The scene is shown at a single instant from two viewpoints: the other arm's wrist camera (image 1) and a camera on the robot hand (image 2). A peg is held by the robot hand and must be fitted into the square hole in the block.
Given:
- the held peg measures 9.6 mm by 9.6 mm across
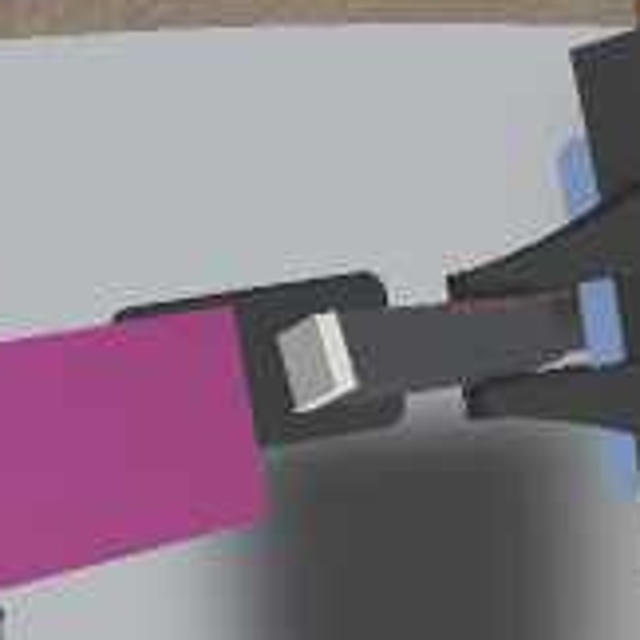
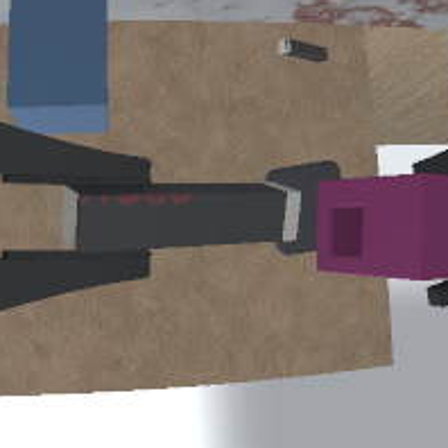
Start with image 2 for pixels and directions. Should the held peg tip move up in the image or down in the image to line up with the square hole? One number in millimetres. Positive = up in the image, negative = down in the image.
-4

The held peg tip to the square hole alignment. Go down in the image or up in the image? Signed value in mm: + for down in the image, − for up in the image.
4

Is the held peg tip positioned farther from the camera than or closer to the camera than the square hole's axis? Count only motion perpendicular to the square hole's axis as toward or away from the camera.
closer

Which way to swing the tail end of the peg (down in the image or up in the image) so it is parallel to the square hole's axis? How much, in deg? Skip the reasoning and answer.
3° up

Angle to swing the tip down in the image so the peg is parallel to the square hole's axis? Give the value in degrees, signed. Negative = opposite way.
3

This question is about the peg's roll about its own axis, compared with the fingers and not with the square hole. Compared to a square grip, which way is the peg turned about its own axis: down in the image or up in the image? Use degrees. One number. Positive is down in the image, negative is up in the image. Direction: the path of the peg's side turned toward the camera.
13
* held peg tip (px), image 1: [302, 364]
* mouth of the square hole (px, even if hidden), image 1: [195, 425]
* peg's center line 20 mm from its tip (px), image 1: [418, 350]
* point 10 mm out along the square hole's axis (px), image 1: [268, 409]
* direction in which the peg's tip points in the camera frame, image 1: [-0.86, 0.13, -0.49]
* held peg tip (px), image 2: [284, 210]
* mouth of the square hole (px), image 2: [344, 230]
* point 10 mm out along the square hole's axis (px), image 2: [309, 230]
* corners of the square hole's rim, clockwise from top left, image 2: [330, 207], [361, 206], [360, 256], [329, 254]
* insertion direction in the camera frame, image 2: [0.86, 0.05, 0.51]
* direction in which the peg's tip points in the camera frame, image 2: [0.86, -0.01, 0.51]
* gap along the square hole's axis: 22 mm
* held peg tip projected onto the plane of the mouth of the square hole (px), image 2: [365, 212]
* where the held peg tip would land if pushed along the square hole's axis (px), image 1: [155, 393]

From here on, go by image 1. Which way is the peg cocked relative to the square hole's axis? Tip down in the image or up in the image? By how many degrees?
3° up

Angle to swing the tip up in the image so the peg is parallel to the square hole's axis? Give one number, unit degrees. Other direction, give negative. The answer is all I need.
-3
